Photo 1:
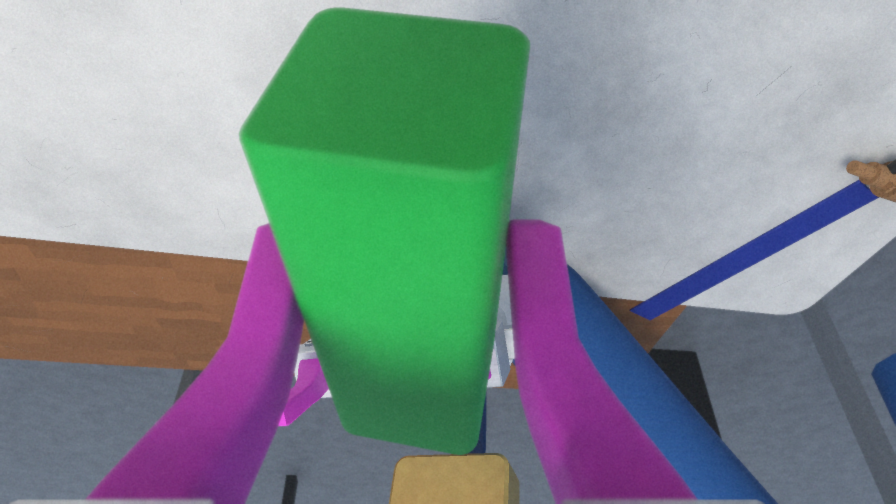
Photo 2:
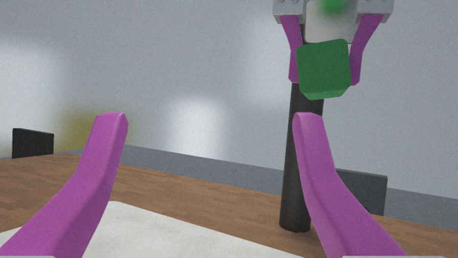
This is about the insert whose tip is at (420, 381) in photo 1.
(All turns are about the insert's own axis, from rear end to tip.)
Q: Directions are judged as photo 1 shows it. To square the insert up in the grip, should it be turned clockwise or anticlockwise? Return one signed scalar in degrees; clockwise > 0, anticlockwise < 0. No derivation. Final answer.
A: -11
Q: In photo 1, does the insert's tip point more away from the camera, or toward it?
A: away
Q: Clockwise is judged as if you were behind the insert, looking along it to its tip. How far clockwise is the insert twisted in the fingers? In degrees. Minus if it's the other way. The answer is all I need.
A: 11
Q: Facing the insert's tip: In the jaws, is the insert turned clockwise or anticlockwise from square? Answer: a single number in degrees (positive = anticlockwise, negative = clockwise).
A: 11
